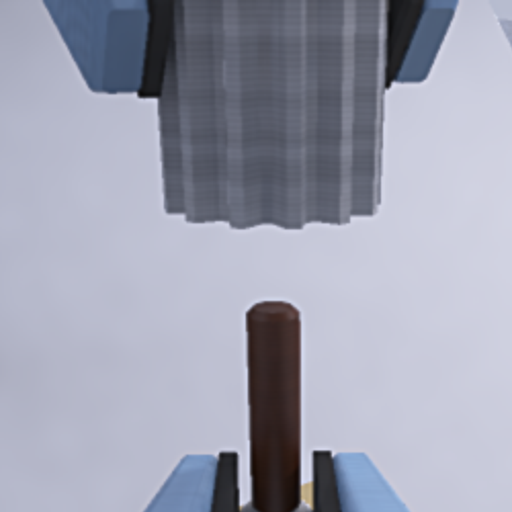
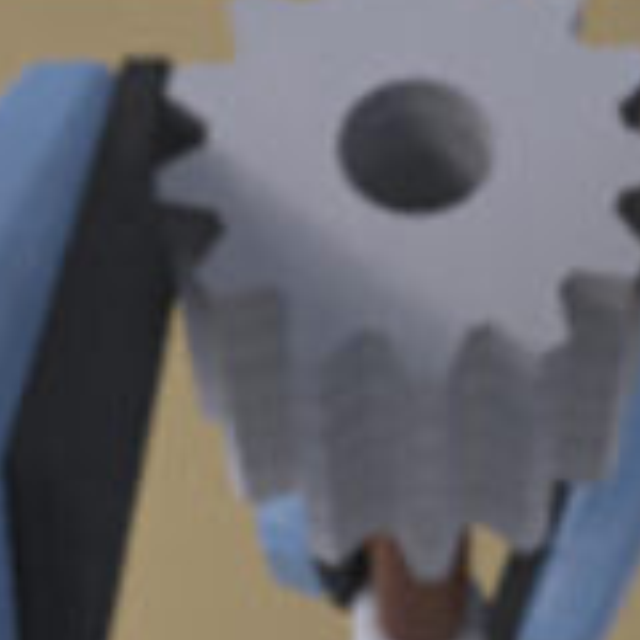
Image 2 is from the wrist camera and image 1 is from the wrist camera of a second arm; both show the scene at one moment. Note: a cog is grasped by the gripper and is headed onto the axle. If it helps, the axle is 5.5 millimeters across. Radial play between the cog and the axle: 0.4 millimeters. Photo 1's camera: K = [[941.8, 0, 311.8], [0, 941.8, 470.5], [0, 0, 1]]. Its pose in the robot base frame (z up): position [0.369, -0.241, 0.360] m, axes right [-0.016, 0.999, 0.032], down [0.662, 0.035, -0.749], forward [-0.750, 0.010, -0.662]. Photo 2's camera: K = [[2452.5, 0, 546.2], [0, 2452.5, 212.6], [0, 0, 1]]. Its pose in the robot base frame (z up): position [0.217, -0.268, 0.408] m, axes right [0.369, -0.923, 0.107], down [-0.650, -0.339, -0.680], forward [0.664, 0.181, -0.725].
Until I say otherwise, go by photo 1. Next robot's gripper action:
It's lined up and straight, so slide it straight on.
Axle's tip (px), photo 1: (273, 306)
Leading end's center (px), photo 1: (272, 205)
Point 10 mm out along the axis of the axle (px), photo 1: (271, 204)
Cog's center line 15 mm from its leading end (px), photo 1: (270, 30)
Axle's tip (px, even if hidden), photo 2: (420, 459)
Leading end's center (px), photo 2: (419, 371)
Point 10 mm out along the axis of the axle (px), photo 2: (419, 373)
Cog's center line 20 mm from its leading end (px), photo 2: (416, 152)
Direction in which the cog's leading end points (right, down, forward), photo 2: [-0.04, 0.49, 0.87]
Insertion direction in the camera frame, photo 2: [-0.04, 0.49, 0.87]
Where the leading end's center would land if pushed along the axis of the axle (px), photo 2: (420, 456)
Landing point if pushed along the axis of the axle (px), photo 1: (274, 307)
